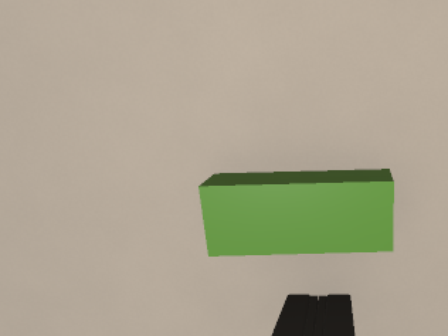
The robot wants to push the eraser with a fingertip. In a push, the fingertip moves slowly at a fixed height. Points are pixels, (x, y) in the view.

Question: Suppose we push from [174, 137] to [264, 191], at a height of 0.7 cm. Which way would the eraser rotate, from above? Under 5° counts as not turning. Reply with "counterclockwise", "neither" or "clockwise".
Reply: counterclockwise
